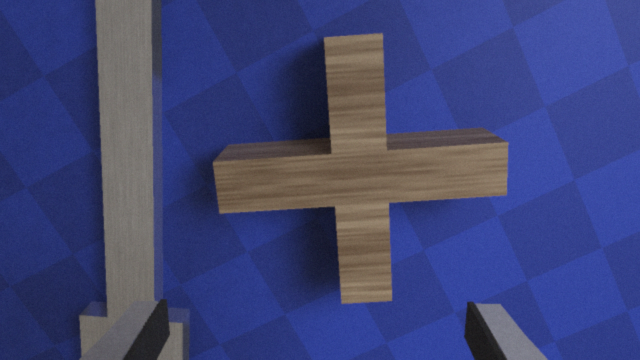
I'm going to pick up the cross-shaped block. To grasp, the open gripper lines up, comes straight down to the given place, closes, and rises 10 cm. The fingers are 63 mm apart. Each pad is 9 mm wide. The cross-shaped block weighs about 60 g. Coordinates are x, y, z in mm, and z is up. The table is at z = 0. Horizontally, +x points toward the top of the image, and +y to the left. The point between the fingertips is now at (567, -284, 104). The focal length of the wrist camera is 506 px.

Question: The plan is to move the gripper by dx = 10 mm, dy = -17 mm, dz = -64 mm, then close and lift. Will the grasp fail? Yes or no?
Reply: Yes

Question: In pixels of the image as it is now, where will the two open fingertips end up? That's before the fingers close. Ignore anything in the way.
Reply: (276, 185) and (468, 186)

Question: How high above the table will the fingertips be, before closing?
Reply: 40 mm

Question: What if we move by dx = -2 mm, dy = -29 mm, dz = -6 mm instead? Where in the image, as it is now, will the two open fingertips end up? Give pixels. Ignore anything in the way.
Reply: (305, 310) and (587, 312)

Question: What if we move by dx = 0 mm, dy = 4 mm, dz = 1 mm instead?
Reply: (147, 317) and (445, 320)

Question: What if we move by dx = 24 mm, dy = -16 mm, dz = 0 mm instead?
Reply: (237, 210) and (553, 212)
